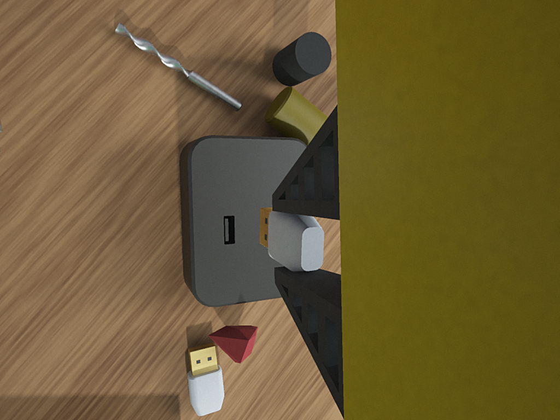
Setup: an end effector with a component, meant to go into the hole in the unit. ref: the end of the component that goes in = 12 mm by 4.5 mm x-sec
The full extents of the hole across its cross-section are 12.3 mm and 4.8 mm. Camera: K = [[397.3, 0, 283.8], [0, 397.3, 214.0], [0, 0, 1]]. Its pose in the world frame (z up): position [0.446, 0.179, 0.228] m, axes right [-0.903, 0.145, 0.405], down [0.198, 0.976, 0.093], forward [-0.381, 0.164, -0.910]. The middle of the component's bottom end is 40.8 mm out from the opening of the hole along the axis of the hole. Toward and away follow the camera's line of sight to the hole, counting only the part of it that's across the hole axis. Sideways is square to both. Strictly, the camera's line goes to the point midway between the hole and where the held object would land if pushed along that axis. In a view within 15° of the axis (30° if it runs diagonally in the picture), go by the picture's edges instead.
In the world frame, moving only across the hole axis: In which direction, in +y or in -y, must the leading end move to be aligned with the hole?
+y
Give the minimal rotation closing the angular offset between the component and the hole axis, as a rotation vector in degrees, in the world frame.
[5, 1, 0]
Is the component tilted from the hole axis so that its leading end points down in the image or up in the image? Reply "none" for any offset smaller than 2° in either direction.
Up
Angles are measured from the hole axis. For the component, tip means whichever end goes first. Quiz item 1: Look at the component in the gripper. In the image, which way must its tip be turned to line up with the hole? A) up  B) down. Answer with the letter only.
B
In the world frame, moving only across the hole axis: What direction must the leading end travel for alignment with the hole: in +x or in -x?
+x
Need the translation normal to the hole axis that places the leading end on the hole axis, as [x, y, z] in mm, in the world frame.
[1.9, 6.7, 0.0]
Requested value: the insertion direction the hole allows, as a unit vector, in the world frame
[0.00, 0.00, -1.00]
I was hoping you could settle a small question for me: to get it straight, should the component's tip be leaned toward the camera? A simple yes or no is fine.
No
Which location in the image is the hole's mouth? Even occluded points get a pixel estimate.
[229, 230]
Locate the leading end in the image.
[265, 225]
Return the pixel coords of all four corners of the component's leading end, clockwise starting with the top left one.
[259, 207], [272, 207], [271, 242], [259, 243]
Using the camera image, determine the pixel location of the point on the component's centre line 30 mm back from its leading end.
[309, 247]
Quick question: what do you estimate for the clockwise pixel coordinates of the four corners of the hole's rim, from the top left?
[223, 216], [234, 215], [235, 243], [224, 244]
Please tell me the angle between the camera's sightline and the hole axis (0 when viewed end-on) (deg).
18°
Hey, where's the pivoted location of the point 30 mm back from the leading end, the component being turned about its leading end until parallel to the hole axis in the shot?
[307, 238]
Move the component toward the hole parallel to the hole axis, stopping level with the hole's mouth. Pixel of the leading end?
[231, 213]
